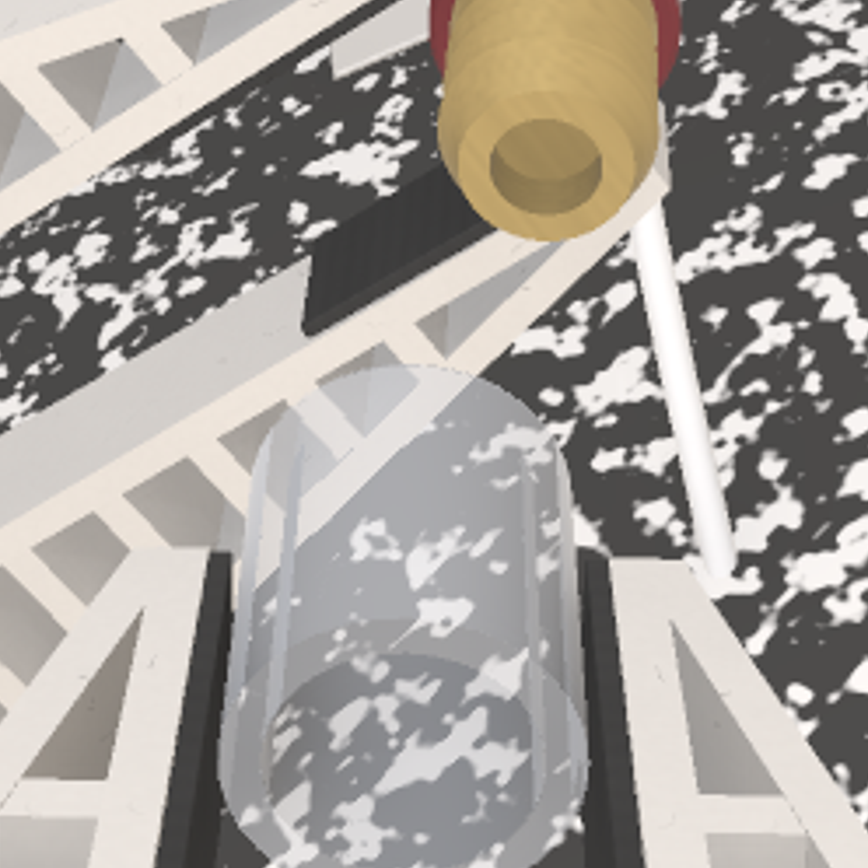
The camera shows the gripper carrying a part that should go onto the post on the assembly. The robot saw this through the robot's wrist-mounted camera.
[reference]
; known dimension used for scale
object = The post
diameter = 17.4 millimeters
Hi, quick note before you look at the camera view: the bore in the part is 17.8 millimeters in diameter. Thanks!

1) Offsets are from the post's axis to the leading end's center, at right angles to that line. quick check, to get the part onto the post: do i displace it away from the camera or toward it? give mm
toward the camera, 15.4 mm
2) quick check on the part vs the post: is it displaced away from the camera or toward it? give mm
away from the camera, 15.4 mm
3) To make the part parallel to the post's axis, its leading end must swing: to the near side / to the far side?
Near side
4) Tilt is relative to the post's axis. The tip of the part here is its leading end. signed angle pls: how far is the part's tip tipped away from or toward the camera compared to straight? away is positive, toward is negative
+3°
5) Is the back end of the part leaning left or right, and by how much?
Right, 3°
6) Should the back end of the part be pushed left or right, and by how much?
Left, 3°
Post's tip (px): [545, 167]
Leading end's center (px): [410, 496]
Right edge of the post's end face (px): [634, 175]
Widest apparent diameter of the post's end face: 177 px
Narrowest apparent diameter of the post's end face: 149 px
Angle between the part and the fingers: 8 degrees
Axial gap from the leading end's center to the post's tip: 0.0215 m
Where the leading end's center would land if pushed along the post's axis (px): [431, 322]
